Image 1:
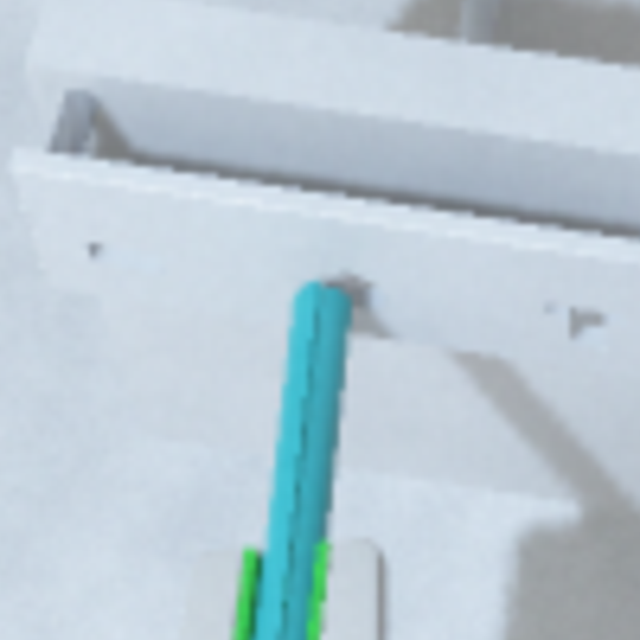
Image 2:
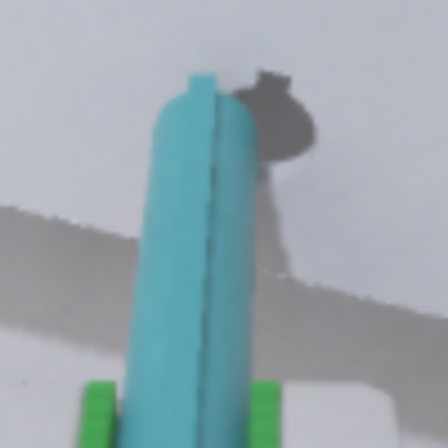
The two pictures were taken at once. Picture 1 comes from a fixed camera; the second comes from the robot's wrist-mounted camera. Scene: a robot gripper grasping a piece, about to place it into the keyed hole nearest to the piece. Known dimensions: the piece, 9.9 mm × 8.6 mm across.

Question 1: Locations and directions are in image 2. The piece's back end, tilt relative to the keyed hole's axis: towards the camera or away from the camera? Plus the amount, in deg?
Towards, 5°
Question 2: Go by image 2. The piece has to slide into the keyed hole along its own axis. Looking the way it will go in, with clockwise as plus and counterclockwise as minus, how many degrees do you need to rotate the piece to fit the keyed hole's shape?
+12°
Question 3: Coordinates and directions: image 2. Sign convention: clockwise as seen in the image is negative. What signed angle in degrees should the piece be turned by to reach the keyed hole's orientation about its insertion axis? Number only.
-12
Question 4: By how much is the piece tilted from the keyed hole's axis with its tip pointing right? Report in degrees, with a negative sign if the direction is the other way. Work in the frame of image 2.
-7
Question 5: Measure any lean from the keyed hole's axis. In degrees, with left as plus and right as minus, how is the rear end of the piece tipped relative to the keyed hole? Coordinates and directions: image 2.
-7°
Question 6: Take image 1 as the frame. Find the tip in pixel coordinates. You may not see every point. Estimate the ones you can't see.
(322, 301)
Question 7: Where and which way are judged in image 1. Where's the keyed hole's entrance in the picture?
(356, 293)
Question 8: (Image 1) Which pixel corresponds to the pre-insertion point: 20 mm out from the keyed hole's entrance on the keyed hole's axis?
(324, 416)
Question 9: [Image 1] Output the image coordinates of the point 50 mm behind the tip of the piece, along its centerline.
(289, 611)
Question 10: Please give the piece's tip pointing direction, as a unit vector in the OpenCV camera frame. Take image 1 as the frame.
[0.03, -0.84, 0.54]
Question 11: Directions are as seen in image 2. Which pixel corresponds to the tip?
(205, 136)
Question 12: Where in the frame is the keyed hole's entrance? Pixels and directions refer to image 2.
(261, 134)
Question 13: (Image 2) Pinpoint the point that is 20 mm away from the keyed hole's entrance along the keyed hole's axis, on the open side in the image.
(218, 265)
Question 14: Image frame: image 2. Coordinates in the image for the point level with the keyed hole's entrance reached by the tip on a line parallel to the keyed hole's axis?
(209, 123)
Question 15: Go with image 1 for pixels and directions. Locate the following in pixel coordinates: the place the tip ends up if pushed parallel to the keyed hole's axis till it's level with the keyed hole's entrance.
(326, 289)
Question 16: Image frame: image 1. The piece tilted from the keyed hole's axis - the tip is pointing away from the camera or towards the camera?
Away
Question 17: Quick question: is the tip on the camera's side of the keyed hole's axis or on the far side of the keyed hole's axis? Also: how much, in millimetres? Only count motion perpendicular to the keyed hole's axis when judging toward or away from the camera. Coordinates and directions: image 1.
Far side, 1 mm
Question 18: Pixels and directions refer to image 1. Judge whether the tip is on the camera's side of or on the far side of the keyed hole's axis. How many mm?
Far side, 1 mm
